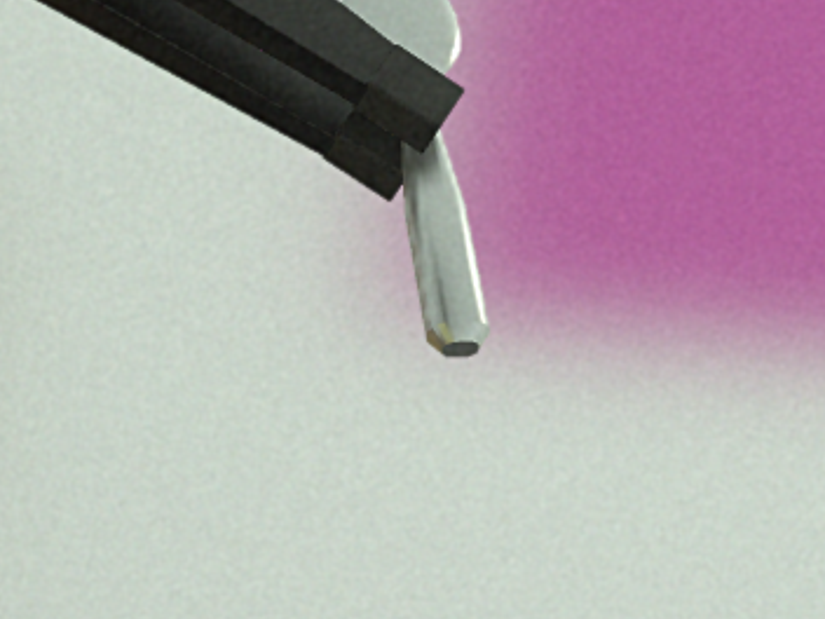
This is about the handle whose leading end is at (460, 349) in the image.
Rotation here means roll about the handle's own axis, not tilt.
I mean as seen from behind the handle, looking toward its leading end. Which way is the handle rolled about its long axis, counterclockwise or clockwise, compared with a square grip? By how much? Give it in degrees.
17 degrees clockwise
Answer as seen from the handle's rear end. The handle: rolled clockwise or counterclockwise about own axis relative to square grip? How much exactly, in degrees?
17 degrees clockwise
